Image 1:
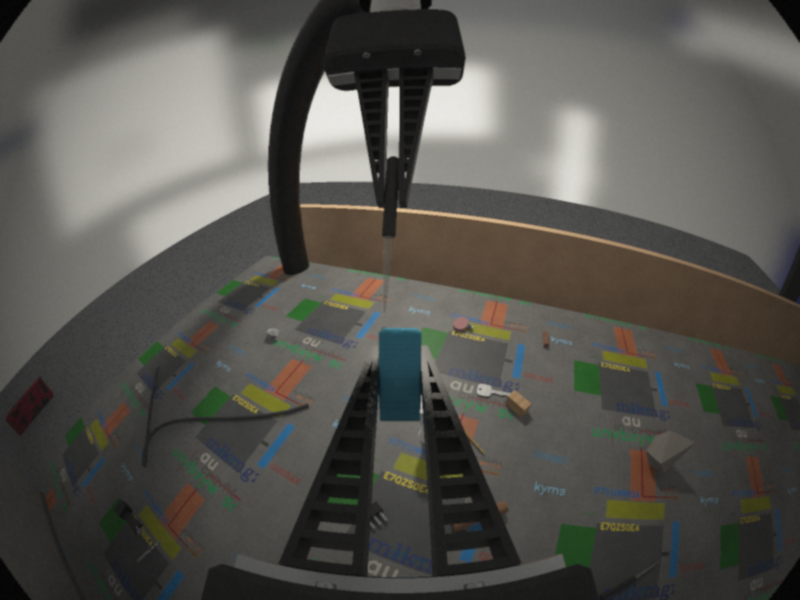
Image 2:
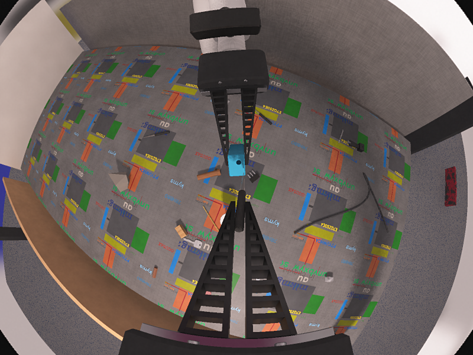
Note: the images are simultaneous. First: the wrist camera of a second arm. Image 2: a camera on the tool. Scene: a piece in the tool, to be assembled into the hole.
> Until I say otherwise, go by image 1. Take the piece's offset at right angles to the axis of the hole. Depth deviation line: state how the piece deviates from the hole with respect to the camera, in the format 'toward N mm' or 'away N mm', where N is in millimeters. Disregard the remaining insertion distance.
away 9.8 mm

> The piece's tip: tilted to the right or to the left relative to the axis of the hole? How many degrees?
Left, 3°

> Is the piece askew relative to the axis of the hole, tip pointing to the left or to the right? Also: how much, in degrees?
Left, 3°

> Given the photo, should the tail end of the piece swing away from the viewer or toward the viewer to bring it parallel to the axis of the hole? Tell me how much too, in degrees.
Toward, 1°

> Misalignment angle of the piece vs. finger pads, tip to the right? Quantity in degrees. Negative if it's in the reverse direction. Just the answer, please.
-3
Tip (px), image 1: (384, 313)
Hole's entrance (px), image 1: (394, 329)
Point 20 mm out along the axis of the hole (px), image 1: (394, 287)
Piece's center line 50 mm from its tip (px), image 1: (389, 219)
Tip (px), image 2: (243, 172)
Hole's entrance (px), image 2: (238, 162)
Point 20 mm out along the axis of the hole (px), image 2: (238, 169)
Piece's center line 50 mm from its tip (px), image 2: (241, 198)
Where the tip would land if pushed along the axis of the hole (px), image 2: (243, 169)
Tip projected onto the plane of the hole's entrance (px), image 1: (384, 328)
